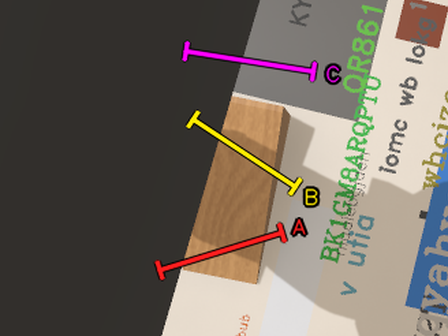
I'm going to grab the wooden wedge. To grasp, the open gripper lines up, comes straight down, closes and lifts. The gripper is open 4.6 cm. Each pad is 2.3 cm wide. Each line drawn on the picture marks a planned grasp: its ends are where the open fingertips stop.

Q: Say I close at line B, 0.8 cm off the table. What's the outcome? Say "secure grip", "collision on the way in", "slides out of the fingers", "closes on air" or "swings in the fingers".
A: secure grip
